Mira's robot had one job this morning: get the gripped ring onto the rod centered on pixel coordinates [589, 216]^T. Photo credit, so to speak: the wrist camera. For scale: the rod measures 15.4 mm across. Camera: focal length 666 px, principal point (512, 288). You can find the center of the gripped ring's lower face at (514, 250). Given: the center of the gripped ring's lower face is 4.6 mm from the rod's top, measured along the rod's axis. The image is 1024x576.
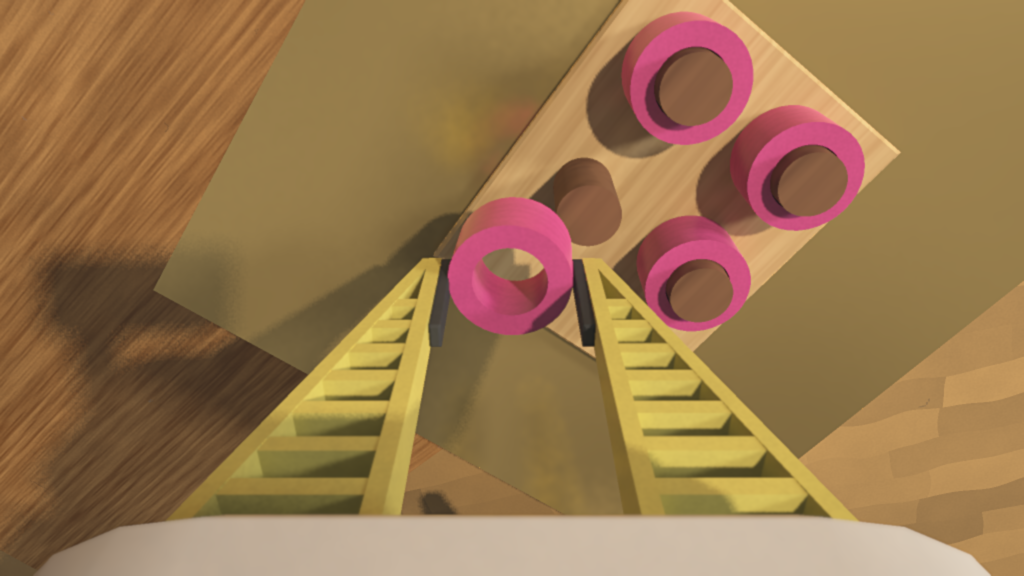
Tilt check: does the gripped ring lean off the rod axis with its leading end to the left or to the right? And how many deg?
3° right

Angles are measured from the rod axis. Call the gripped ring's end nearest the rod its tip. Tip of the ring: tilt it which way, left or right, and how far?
3° to the left

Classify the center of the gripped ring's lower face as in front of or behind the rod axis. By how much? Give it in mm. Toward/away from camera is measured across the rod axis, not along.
4.9 mm behind

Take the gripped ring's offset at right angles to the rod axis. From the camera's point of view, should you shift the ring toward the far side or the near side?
The near side
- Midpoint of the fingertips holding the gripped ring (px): (512, 268)
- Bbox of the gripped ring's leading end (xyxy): [458, 196, 571, 299]
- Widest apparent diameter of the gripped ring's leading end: 113 px
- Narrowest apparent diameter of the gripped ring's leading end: 101 px
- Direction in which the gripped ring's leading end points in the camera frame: [0.07, -0.49, 0.87]
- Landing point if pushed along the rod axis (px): (515, 241)
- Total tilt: 3°
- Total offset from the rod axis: 18.5 mm
